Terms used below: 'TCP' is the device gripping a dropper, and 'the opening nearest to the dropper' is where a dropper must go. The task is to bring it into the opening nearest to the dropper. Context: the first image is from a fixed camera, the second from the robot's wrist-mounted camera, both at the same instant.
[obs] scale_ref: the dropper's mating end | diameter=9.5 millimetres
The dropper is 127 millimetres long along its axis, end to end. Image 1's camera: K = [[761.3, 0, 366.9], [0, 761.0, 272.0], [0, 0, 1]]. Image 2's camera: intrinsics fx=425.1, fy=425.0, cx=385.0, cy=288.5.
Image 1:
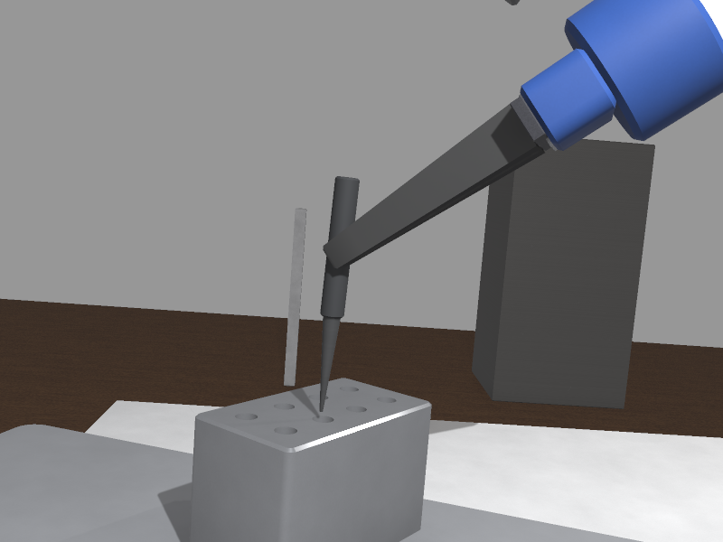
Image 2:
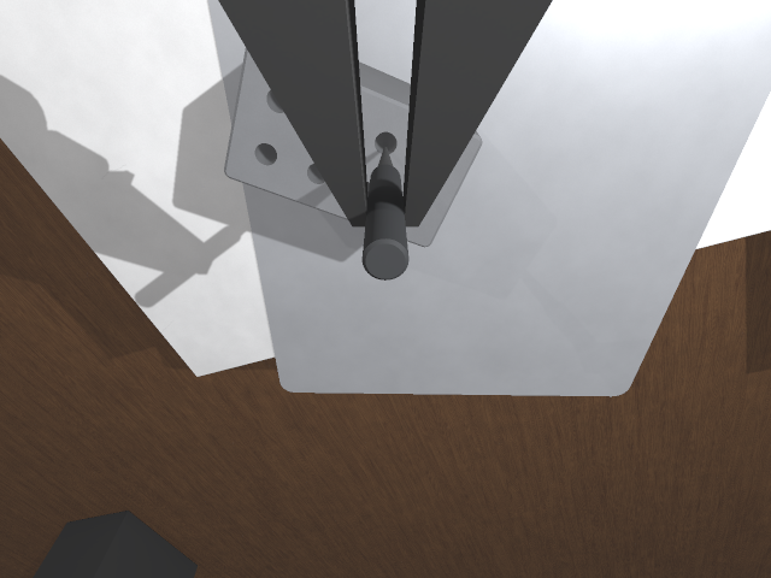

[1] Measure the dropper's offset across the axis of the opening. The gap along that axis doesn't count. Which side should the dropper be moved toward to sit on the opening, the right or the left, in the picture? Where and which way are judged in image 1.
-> right
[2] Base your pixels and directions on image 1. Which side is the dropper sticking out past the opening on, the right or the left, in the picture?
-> left
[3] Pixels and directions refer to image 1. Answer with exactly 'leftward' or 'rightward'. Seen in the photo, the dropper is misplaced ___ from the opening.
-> leftward
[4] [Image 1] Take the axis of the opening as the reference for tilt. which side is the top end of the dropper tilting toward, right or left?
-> right
